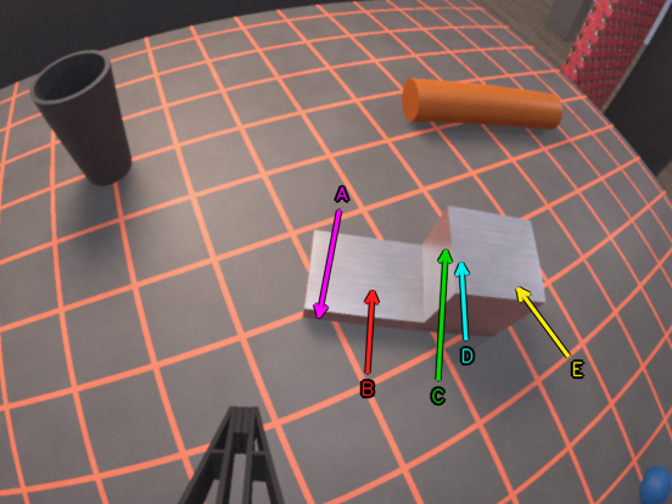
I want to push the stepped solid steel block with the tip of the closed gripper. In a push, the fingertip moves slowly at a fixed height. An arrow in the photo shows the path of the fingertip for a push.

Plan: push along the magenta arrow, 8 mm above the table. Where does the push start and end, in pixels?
From [339, 211] to [319, 315]

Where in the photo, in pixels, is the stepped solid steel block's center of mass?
[448, 278]

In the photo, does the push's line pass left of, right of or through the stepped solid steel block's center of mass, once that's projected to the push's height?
Left of it

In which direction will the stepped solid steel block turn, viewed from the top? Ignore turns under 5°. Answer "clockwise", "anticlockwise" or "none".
anticlockwise
